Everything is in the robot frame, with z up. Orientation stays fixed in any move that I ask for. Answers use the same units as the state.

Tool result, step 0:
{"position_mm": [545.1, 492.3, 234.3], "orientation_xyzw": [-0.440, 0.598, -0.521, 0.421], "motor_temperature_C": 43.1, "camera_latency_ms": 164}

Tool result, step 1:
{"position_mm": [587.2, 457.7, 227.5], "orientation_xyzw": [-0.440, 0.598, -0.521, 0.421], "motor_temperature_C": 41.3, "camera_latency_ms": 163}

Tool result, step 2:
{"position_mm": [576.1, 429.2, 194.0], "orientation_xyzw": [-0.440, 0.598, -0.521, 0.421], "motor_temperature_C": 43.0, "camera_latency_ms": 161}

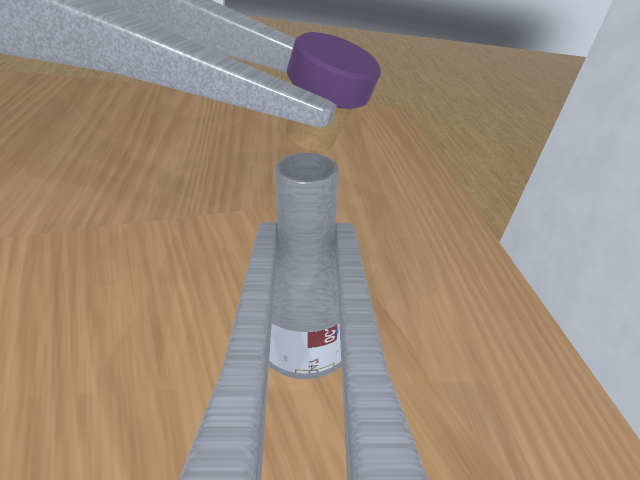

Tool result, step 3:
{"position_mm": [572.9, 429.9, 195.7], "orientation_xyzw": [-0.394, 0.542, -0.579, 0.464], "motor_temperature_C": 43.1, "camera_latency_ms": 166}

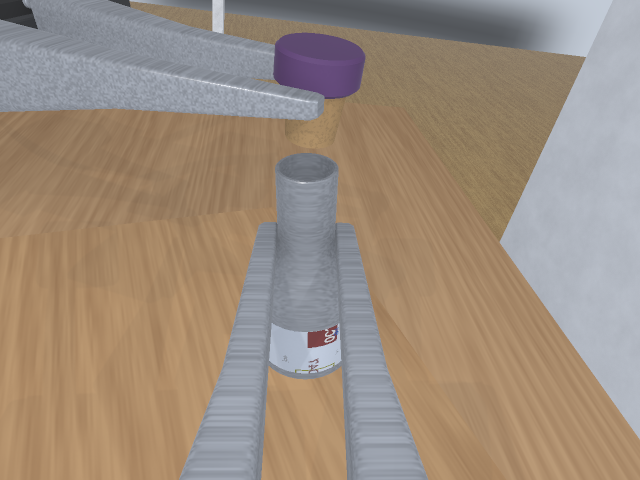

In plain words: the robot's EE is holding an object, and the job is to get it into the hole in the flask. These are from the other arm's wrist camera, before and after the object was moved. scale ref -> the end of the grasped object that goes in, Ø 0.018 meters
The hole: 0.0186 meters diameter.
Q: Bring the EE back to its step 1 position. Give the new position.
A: [587.2, 457.7, 227.5]
